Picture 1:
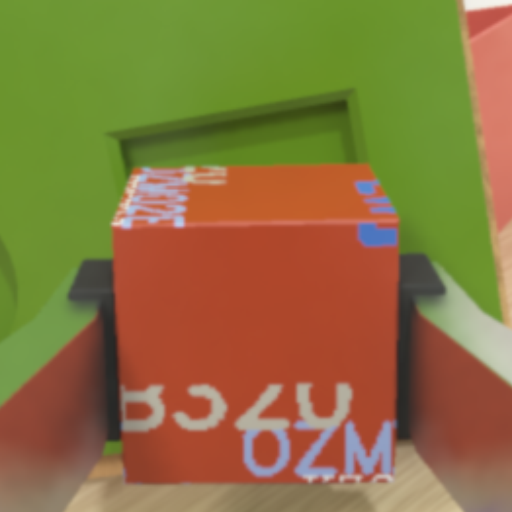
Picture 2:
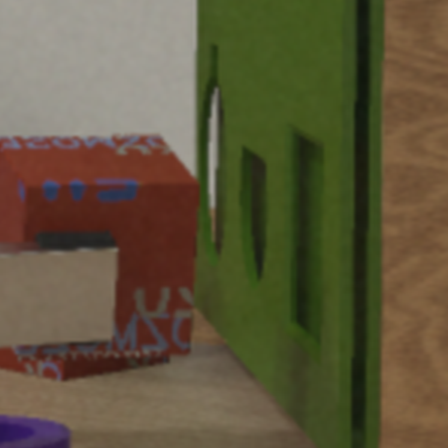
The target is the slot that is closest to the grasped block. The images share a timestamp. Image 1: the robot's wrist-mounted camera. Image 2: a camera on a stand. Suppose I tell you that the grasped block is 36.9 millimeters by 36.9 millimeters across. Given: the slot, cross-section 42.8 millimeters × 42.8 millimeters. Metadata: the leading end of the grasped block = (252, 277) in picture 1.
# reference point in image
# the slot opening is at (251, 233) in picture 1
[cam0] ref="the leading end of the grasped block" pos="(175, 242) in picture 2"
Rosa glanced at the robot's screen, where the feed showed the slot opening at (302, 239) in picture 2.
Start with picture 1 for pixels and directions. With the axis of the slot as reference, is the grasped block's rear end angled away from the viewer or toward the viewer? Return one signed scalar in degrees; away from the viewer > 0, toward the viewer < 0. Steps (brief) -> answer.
Leading end at (252, 277)
30 mm back along its center line: (255, 341)
If it were straight, that would be at (234, 345)
The difference has a component of 9.9 px toward the viewer
At about 6.75 px/mm, that's 9.9 / 6.75 = 1.5 mm
Its rear end leans asin(1.5 / 30) = 3° that way, so its leading end points away from the viewer
So: -3
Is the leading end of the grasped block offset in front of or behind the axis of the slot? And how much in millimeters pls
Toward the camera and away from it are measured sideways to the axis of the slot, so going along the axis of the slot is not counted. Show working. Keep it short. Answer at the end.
Picture 1: leading end at (252, 277), slot at (251, 233)
Picture 2: leading end at (175, 242), slot at (302, 239)
Let g be the gap along the axis, d the offset away from picture 1's camera, and s the offset to the right in picture 1
s ≈ 2.1 mm
In picture 1 it looks 6.8 mm out along the axis: 0.29 g + 0.96 d - 0.02 s = 6.8
In picture 2 it looks 26.9 mm out along the axis: 0.98 g + 0.1 d - 0.15 s = 26.9
Solving: g = 27.9 mm, d = -1.3 mm
So: in front, 1.3 mm
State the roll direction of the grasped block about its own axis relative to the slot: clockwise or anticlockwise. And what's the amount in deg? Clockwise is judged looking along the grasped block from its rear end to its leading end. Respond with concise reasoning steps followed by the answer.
Across its leading end, its midline runs from (138, 278) to (366, 275)
Matched to the slot, that would run from (141, 297) to (365, 256)
So it's rolled about 10° clockwise
So: clockwise, 10°
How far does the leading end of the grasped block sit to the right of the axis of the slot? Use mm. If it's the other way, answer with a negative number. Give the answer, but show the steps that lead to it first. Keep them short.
Leading end at (252, 277), slot at (251, 233)
Gap along the axis ≈ 27.8 mm
Pushed straight in, it lands at (264, 229)
Its miss has a component of 11.5 px to the right
Scale that way ≈ 5.41 px/mm
Offset = 11.5 / 5.41 = 2.1 mm
So: +2.1
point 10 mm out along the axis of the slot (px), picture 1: (246, 249)
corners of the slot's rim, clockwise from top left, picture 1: (116, 141), (346, 100), (385, 324), (163, 355)
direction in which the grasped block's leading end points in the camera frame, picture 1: [0.05, -0.25, 0.97]
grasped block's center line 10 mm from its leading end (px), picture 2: (129, 243)
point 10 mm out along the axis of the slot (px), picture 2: (256, 240)
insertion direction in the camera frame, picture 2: [0.98, 0.01, 0.20]
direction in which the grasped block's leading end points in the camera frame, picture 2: [0.95, 0.01, 0.30]
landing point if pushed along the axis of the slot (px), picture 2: (304, 240)
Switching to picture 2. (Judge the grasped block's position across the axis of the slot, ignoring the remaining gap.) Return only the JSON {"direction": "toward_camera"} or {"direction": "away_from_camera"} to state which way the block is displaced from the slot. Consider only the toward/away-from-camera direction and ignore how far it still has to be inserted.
{"direction": "toward_camera"}
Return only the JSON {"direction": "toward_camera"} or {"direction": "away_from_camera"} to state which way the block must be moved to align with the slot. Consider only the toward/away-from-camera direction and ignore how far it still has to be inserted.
{"direction": "away_from_camera"}
